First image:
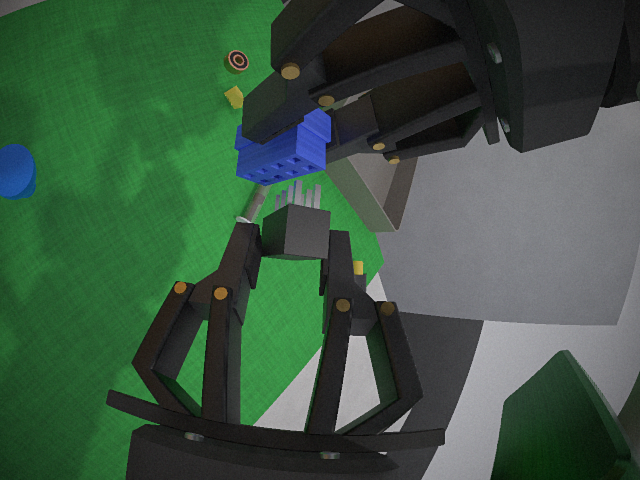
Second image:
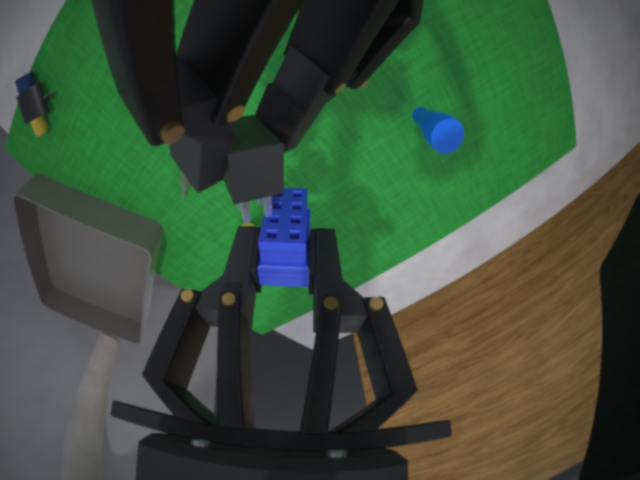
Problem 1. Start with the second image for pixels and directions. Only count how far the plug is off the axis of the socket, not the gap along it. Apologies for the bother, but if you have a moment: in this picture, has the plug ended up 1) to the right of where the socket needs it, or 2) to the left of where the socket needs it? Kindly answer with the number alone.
2
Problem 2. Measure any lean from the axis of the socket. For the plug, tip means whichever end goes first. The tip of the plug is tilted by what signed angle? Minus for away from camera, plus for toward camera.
+3°
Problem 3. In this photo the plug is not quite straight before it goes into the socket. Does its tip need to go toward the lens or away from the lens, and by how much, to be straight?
Away from the lens, 3°
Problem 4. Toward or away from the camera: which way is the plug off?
Away from the camera
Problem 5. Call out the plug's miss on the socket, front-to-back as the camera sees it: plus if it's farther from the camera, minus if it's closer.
+6.4 mm
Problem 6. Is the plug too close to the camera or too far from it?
Too far
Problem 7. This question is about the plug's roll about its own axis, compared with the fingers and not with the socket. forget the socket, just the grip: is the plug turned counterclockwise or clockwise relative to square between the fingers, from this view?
clockwise
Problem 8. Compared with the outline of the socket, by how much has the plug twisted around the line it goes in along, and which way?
Anticlockwise, 26°.
